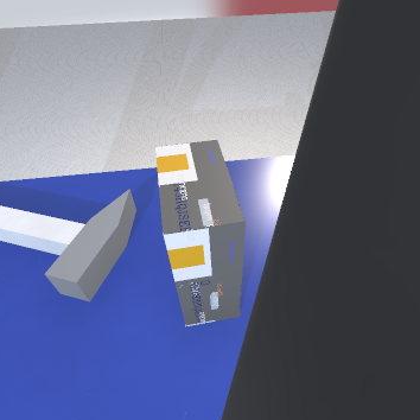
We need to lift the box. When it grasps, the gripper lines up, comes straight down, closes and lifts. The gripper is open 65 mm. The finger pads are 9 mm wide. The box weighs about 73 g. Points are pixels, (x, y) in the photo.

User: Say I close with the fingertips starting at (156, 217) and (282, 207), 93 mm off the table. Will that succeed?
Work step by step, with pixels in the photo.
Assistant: Way in: clear.
The fingers overlap it by 5 mm from their tips.
Width at the pads: 40 mm
Once gripped, the pads press on it about 5° from head-on.
Weight: about 73 g
Center of mass: (200, 238), 24 mm horizontally from the middle of where it's gripped
The pads can hold that.
Answer: Yes
